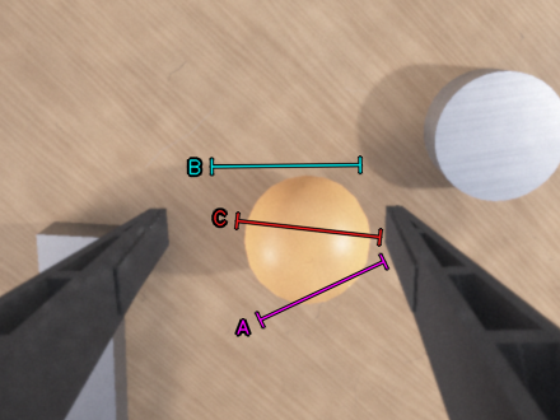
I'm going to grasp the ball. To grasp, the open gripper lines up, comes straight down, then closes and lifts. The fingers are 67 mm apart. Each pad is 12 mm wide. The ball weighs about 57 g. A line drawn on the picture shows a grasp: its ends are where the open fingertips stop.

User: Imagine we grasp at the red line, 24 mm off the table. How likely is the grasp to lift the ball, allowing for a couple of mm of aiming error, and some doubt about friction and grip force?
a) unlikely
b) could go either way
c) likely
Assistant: c
